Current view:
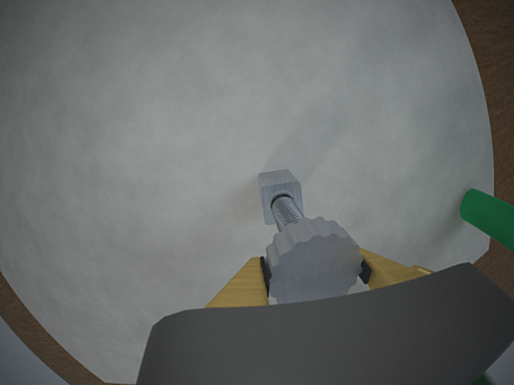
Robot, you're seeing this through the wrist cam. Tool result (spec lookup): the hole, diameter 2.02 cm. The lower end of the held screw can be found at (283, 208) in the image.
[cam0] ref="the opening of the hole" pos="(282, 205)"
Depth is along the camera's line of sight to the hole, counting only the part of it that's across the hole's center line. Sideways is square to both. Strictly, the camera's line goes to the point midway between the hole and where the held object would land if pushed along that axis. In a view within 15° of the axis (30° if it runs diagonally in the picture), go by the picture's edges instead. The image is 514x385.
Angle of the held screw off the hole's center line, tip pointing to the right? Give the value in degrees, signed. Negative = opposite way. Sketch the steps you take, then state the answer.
Tip at (283, 208)
50 mm back along its center line: (300, 241)
If it were straight, that would be at (295, 238)
The difference has a component of 3.1 px to the right
At about 1.7 px/mm, that's 3.1 / 1.7 = 1.8 mm
Its back end leans asin(1.8 / 50) = 2° that way, so its tip points to the left
Answer: -2
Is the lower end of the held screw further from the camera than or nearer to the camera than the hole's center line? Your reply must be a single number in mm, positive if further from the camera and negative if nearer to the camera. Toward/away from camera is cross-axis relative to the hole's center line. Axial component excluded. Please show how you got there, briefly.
Tip at (283, 208), hole at (282, 205)
Gap along the axis ≈ 11.3 mm
Pushed straight in, it lands at (281, 203)
Its miss has a component of 2.5 px nearer to the camera
Scale that way ≈ 1.11 px/mm
Offset = 2.5 / 1.11 = 2.3 mm
Answer: -2.3
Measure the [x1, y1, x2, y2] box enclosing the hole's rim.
[270, 193, 294, 216]
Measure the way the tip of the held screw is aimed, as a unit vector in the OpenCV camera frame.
[-0.09, -0.33, 0.94]
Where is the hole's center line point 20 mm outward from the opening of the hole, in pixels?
(286, 214)
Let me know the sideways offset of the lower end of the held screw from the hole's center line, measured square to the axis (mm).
2.2 mm
